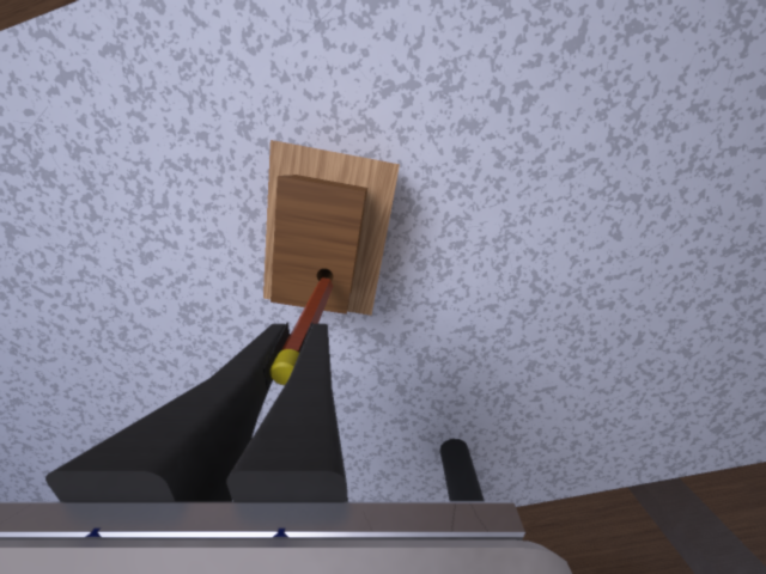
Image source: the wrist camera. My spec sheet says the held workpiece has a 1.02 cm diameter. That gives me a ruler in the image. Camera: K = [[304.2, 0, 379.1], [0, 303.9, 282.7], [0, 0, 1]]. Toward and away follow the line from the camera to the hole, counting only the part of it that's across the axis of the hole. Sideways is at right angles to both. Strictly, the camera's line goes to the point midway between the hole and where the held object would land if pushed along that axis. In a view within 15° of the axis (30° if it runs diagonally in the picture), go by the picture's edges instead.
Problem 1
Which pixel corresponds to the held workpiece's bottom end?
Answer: [328, 278]
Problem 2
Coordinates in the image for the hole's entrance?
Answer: [324, 276]
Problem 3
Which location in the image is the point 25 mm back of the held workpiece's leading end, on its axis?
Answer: [322, 291]
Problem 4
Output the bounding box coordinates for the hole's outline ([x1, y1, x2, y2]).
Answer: [316, 268, 333, 283]
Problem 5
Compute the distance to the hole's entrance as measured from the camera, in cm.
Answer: 21.5 cm
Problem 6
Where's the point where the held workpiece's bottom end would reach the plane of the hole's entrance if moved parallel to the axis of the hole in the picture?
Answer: [329, 276]
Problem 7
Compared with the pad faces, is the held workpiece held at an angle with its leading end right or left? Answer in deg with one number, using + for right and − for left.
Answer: 0.0
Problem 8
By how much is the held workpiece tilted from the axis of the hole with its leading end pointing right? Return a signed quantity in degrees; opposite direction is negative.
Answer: 0.0
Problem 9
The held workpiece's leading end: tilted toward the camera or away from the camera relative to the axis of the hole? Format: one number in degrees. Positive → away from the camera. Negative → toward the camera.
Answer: 0.0
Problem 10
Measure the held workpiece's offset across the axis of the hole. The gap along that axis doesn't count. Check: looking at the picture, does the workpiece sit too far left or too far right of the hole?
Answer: Too far right
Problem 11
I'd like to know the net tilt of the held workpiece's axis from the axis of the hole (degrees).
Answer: 0.0 degrees
